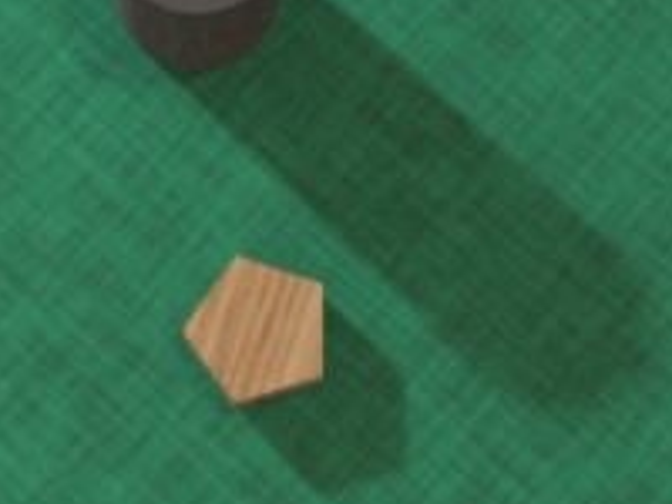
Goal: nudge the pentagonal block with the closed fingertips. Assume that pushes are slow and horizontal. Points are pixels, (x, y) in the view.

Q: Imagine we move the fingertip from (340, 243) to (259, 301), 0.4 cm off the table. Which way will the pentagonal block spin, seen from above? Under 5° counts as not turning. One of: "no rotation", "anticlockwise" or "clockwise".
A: anticlockwise
